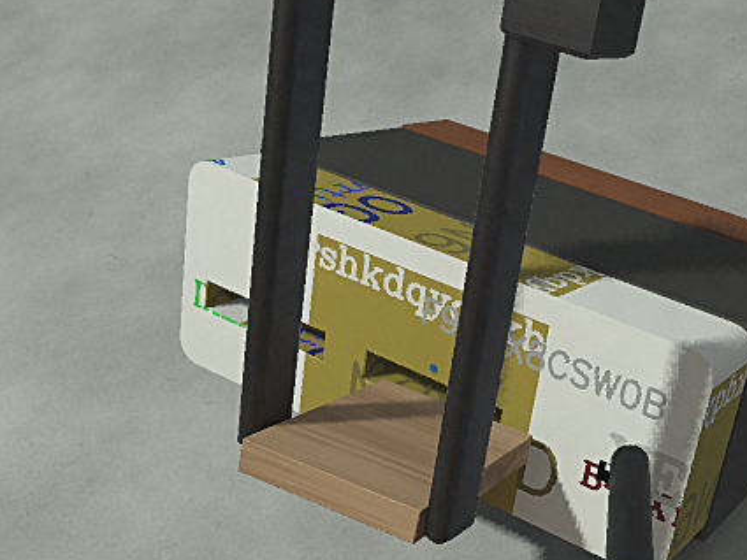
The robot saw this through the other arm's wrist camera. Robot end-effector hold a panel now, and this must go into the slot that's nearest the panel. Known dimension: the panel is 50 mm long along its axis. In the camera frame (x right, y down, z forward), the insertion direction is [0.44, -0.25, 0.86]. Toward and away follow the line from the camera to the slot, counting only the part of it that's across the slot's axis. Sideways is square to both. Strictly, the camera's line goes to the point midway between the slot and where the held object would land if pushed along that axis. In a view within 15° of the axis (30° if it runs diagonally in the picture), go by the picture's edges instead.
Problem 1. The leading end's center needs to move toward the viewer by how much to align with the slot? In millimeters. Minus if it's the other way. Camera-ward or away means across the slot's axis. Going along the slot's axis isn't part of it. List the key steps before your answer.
Leading end at [454, 420], slot at [429, 394]
Gap along the axis ≈ 5.8 mm
Pushed straight in, it lands at [469, 412]
Its miss has a component of 26.4 px toward the viewer
Scale that way ≈ 3.3 px/mm
Offset = 26.4 / 3.3 = 8.0 mm
Answer: -8.0
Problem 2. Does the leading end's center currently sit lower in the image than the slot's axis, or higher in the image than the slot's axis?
lower
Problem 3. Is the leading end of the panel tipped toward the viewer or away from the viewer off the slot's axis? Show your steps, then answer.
If it were straight, the panel would be seen about 41° from end-on
It's seen about 32° from end-on
Its tail end leans 41 - 32 = 9° toward the viewer, so its leading end points away from the viewer
Answer: away
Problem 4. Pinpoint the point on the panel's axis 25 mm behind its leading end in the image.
[397, 451]
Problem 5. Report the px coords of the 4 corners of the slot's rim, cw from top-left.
[366, 351], [501, 410], [496, 439], [362, 379]
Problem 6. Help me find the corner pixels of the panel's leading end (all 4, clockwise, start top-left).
[384, 379], [533, 435], [526, 462], [379, 405]
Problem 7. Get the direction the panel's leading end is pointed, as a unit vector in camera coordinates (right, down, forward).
[0.32, -0.19, 0.93]
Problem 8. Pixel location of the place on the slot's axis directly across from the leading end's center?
[414, 401]
